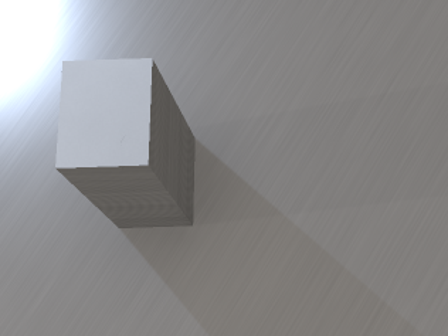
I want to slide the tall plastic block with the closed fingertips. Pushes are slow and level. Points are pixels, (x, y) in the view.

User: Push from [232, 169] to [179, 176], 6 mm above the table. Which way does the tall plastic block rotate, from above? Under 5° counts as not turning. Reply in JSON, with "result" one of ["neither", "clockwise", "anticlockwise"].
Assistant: {"result": "neither"}
